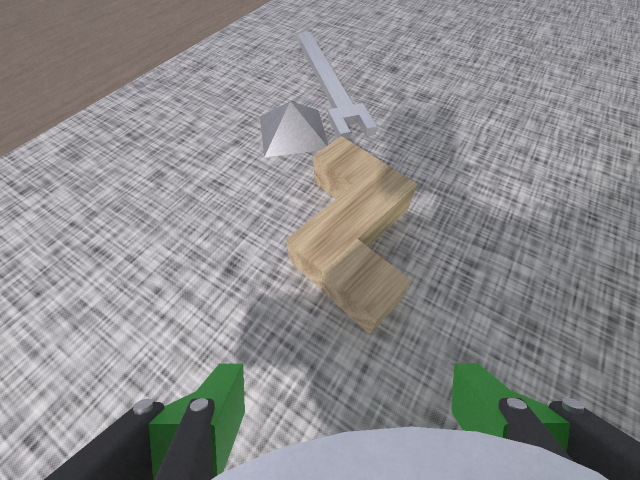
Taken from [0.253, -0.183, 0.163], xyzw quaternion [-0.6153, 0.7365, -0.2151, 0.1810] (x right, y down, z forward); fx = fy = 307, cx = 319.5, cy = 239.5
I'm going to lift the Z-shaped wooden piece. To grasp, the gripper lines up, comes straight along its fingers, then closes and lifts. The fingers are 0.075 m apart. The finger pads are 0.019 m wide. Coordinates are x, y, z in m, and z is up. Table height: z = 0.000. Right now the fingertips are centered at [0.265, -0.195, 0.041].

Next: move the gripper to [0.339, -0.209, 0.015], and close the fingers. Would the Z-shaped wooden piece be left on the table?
No.
